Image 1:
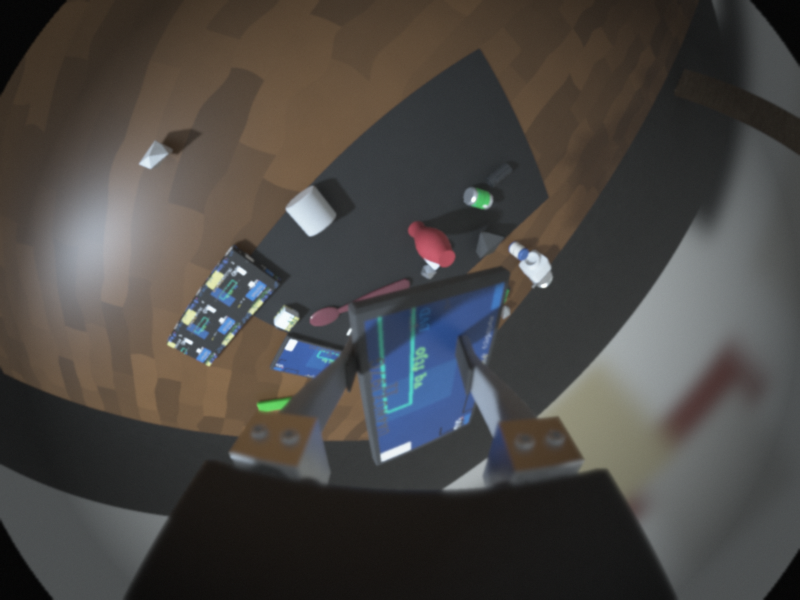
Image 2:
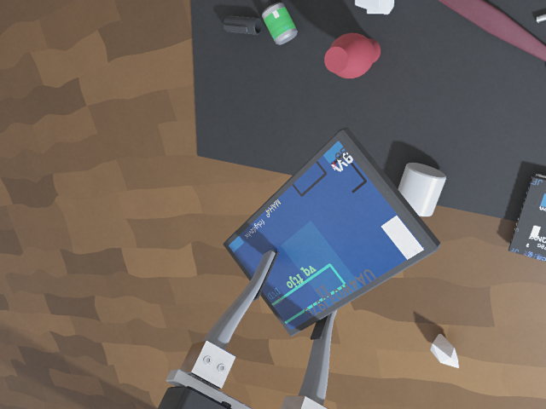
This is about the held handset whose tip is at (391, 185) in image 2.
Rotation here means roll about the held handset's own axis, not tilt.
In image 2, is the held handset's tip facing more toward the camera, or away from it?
toward
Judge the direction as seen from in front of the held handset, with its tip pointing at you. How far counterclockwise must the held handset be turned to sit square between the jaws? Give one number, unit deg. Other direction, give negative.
28.0
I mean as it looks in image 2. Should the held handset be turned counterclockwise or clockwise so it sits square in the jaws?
counterclockwise
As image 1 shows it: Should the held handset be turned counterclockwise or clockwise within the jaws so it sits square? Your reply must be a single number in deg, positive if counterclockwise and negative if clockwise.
-28.0
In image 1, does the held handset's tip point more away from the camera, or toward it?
away
